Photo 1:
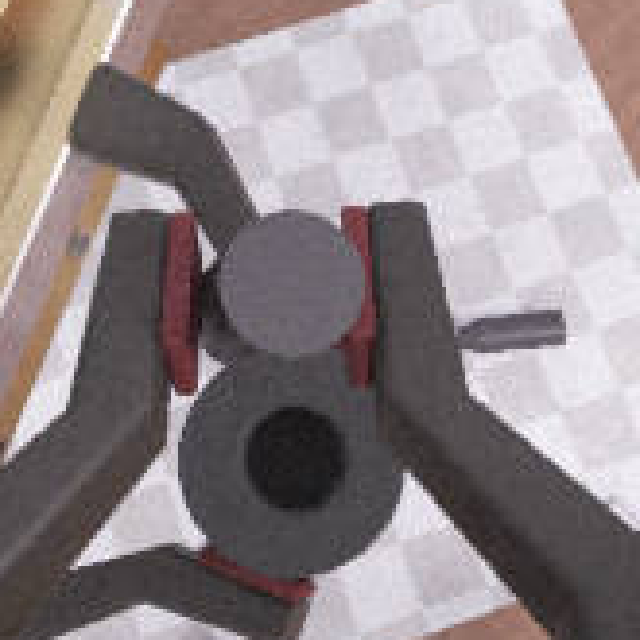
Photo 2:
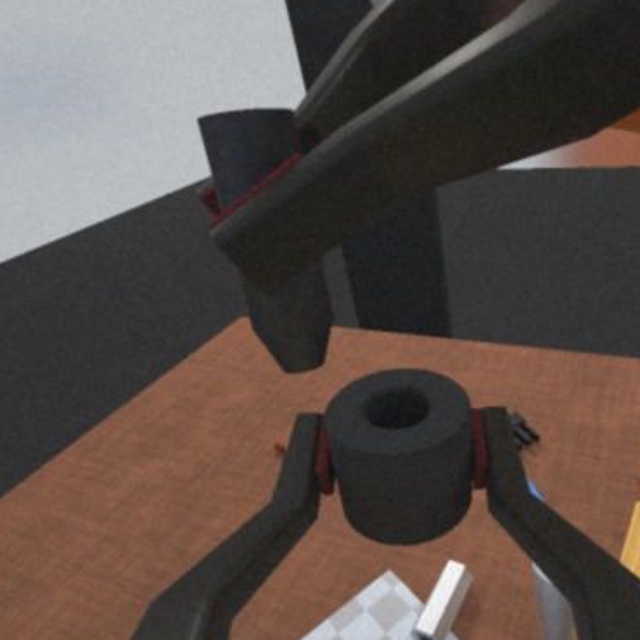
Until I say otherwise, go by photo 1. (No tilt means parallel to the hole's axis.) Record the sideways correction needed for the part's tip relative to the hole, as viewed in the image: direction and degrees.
Right, 12°
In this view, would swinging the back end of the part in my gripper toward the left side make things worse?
No
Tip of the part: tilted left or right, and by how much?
Left by 12°
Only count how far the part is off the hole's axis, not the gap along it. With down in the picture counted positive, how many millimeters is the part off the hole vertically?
-15.5 mm
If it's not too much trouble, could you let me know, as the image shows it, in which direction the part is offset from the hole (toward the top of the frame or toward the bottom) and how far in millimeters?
Toward the top of the frame, 15.5 mm
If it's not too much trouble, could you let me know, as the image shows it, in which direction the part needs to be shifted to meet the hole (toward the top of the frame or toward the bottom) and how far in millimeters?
Toward the bottom of the frame, 15.5 mm
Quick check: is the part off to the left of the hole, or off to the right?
It's off to the left.
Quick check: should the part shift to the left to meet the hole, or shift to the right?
It should shift to the right.
